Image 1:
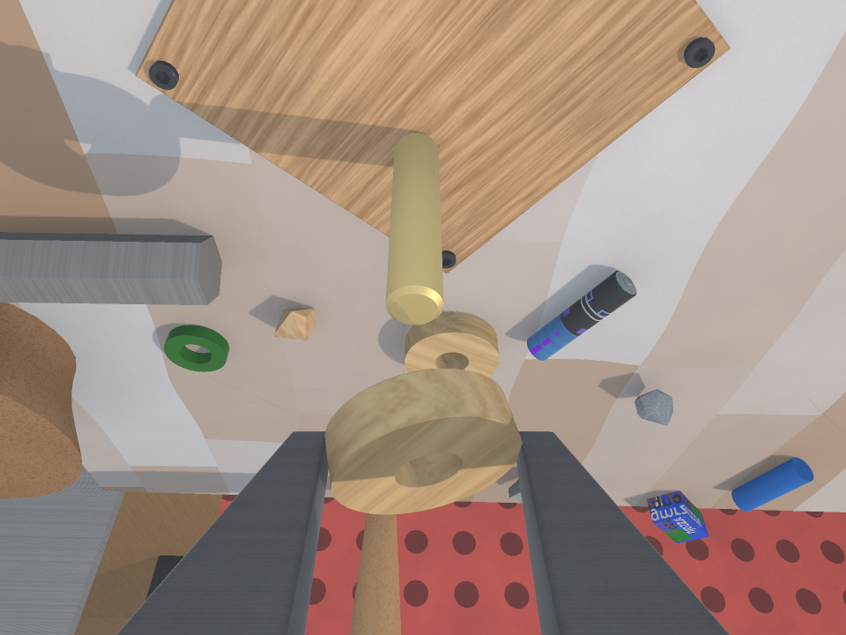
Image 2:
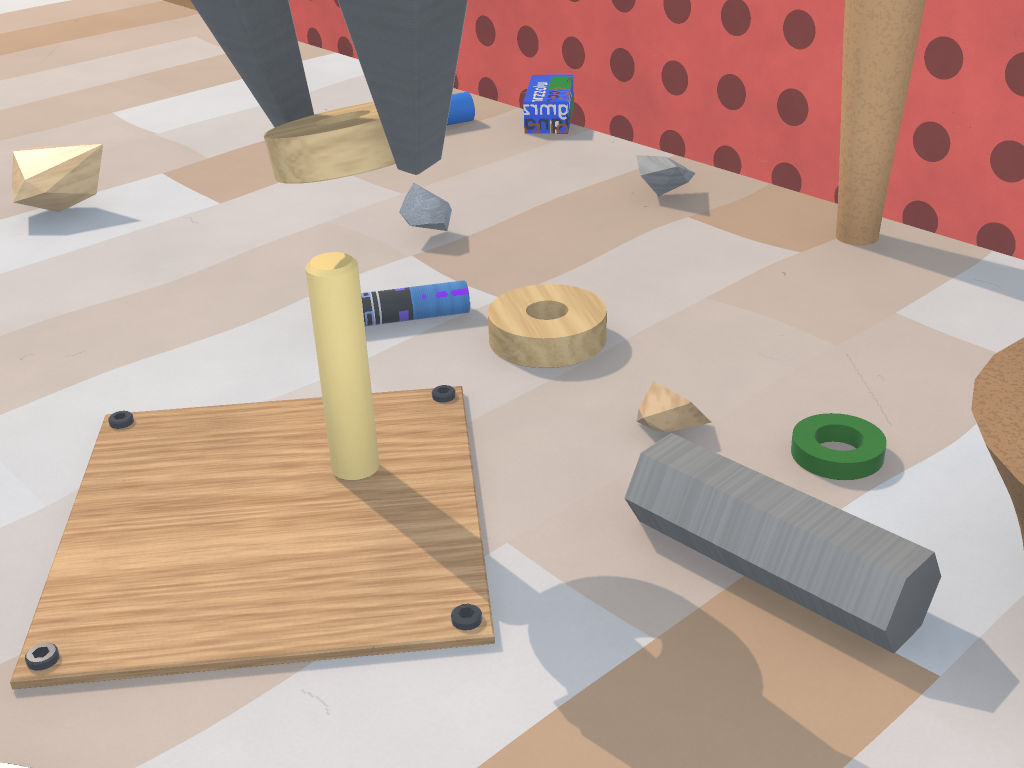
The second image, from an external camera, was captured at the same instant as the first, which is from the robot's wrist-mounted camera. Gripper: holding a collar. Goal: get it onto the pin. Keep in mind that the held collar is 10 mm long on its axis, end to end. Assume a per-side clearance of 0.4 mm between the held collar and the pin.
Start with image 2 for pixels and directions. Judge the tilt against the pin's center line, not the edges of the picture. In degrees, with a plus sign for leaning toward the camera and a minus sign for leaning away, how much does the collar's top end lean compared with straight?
-11°
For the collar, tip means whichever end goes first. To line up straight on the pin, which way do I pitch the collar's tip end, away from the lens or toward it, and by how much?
Away from the lens, 11°
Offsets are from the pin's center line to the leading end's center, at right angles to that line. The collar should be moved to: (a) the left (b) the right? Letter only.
a
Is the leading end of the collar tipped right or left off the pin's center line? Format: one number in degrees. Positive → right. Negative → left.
8
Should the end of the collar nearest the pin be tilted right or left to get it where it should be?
left
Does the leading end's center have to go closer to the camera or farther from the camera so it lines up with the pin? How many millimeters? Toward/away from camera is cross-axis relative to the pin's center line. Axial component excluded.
Closer, 6.5 mm
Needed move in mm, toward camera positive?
6.5 mm
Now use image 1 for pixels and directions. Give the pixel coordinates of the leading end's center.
[417, 423]
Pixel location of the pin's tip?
[414, 309]
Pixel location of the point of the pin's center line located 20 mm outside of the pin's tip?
[413, 391]
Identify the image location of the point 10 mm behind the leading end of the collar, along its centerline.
[428, 470]
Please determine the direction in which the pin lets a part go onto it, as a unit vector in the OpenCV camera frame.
[0.00, -0.75, 0.66]
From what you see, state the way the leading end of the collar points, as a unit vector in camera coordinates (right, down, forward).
[-0.23, -0.74, 0.64]
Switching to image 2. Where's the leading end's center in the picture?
[353, 161]
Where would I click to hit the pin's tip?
[331, 260]
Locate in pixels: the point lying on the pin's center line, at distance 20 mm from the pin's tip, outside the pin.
[321, 178]
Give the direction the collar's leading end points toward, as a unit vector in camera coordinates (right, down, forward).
[0.19, 0.91, 0.35]
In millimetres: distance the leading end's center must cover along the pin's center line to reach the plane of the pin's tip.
20.9 mm
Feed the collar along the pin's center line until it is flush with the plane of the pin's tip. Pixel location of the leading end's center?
[362, 246]
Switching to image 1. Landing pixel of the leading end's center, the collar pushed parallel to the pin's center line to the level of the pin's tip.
[417, 340]
